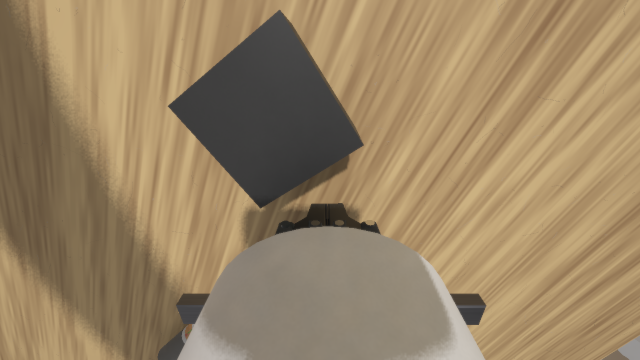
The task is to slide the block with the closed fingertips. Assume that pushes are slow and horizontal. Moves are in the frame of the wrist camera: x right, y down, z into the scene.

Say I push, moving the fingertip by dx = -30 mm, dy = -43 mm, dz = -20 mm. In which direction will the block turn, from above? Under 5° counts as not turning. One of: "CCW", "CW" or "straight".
CW
